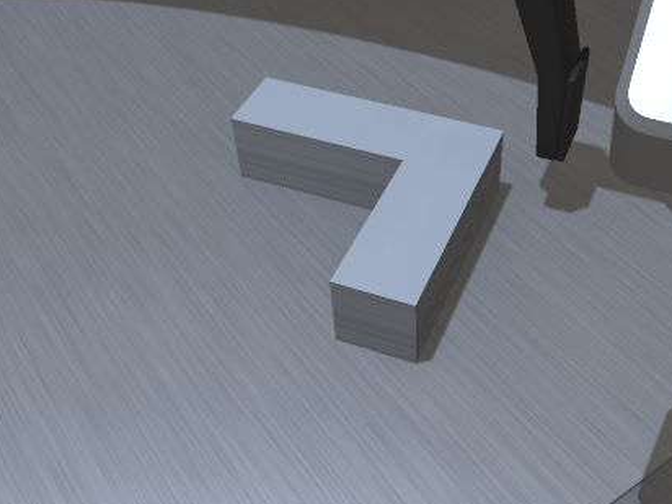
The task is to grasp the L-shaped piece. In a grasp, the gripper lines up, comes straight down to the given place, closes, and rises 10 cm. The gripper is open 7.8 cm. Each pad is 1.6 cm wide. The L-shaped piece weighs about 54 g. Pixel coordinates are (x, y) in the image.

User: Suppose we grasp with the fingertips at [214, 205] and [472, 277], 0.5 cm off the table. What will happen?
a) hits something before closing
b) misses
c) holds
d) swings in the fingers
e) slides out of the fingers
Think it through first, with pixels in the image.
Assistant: Way in: clear.
The fingers overlap it by 1.7 cm from their tips.
Width at the pads: 2.3 cm
Once gripped, the pads press on it head-on.
Weight: about 54 g
Center of mass: [382, 191], 2.3 cm horizontally from the middle of where it's gripped
The pads can hold that.
Answer: c
